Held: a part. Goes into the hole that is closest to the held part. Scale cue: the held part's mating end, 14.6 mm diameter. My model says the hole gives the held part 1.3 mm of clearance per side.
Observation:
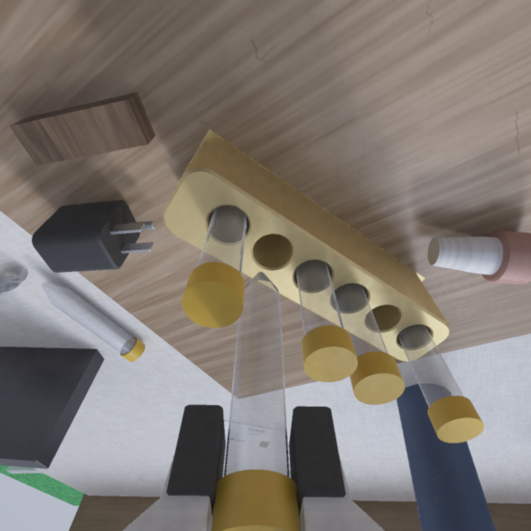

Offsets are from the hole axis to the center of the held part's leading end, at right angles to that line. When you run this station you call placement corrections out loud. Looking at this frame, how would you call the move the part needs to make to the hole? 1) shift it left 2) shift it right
2

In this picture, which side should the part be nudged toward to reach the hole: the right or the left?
It should be nudged toward the right.

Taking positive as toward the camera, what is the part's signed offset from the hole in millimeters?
-4.6 mm

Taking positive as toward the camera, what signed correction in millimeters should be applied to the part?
+4.6 mm
